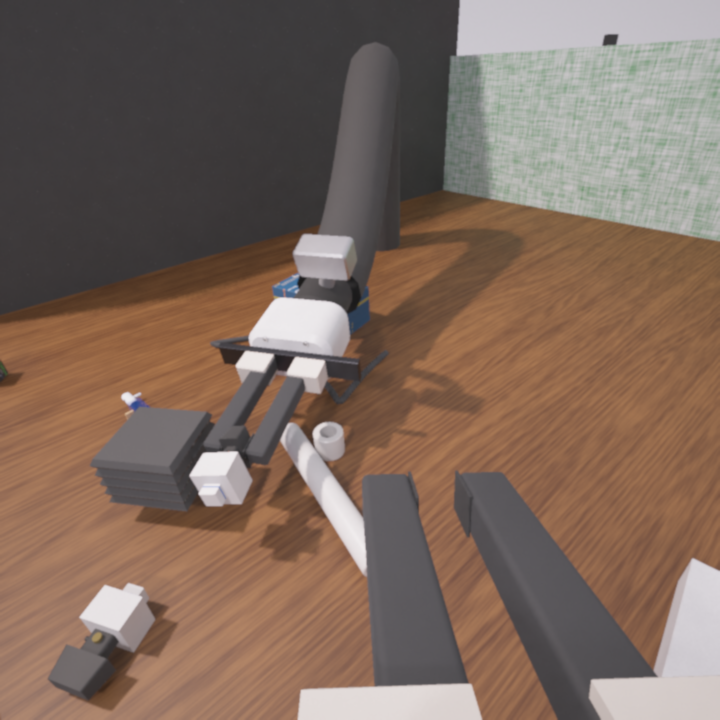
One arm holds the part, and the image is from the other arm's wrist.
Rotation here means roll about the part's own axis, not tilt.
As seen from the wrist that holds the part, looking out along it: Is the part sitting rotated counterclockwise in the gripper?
no
